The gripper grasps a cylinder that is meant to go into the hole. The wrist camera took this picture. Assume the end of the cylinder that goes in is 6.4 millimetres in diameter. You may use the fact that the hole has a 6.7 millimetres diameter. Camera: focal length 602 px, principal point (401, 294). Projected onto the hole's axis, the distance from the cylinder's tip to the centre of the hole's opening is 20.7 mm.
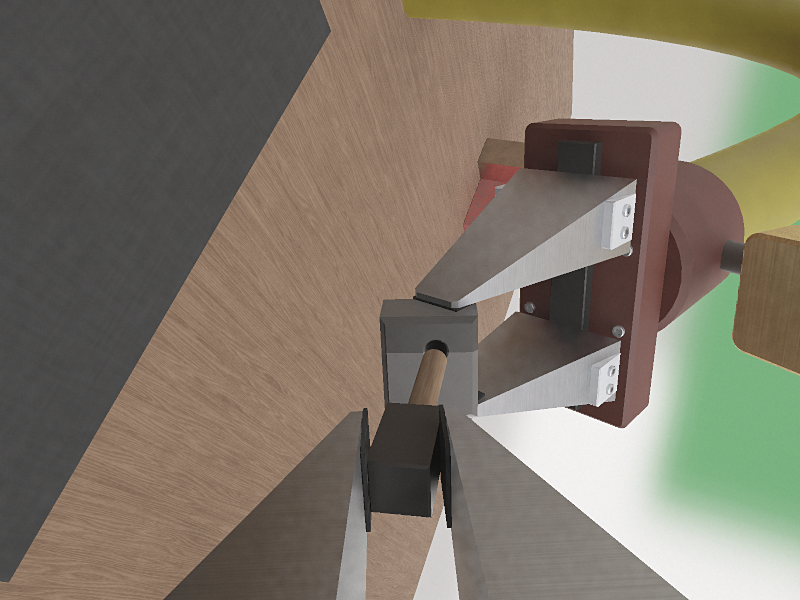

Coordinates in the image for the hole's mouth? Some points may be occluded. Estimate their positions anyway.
(435, 351)

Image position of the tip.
(434, 360)

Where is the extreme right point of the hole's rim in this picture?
(446, 351)

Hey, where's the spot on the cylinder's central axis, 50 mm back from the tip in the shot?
(399, 488)

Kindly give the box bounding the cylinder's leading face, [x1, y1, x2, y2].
[422, 349, 446, 371]

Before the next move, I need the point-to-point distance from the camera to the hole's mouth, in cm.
18.0 cm

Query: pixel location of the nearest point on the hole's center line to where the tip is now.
(435, 385)

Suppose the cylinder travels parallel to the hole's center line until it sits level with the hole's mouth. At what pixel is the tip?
(434, 327)

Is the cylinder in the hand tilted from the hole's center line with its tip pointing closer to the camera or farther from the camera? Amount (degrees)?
closer, 1 degree

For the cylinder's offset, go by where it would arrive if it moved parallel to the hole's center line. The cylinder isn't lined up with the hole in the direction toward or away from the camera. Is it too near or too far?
Too near

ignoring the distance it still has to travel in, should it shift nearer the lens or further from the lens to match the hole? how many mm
further from the lens, 7.6 mm

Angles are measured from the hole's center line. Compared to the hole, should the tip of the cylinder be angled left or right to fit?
Left.

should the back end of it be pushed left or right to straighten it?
right
